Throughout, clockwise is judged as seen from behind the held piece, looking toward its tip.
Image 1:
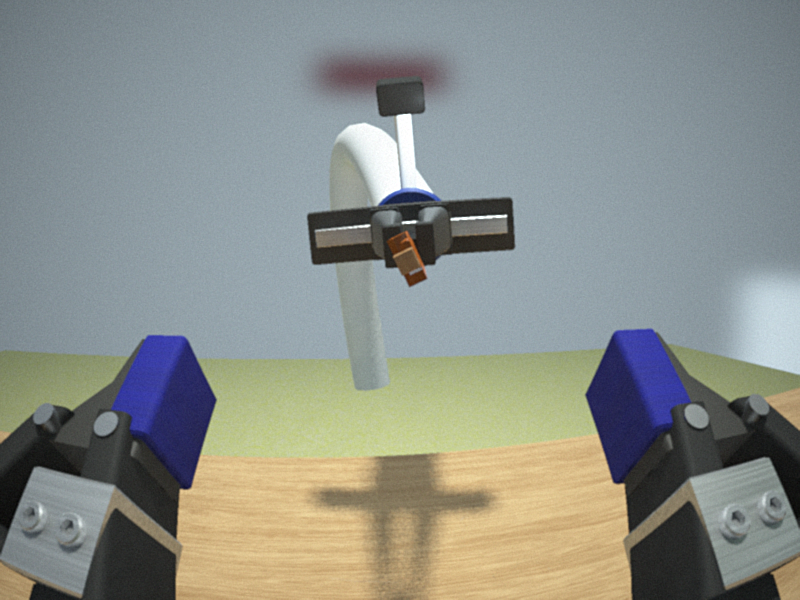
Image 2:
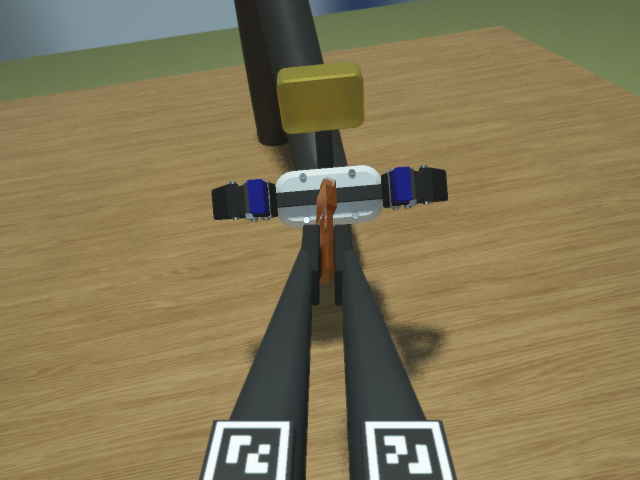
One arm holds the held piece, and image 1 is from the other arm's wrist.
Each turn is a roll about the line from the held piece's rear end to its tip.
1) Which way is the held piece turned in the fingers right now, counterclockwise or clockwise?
Clockwise
